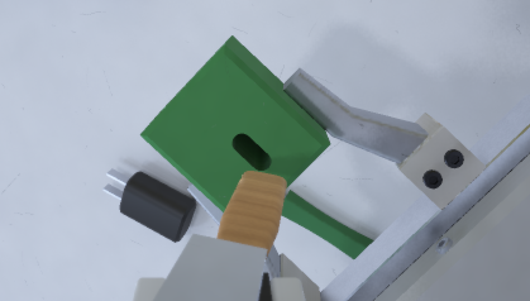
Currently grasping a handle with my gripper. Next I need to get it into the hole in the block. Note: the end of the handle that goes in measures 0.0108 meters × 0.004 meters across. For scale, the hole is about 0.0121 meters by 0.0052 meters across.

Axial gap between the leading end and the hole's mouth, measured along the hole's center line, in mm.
Unclear when looking along the axis: roughly 3 to 22 mm. A side view would help.
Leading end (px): (265, 177)
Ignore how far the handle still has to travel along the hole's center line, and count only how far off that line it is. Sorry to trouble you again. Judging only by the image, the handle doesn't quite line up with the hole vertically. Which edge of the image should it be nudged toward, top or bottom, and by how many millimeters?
Top, 3.7 mm
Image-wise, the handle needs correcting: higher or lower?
Higher
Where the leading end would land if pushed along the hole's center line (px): (265, 166)
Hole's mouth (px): (251, 152)
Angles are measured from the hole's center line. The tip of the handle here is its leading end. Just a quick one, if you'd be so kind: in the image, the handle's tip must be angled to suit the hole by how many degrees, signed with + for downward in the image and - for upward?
-4°
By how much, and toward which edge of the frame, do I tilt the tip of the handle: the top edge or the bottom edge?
4° toward the top edge
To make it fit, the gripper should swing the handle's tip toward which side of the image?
Left
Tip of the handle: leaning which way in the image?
Right
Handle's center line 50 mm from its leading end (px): (244, 240)
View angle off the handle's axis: 13°
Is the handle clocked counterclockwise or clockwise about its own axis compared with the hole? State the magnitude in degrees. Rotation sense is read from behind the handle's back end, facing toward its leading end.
Counterclockwise, 34°
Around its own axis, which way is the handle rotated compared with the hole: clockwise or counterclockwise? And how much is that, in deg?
Counterclockwise, 34°
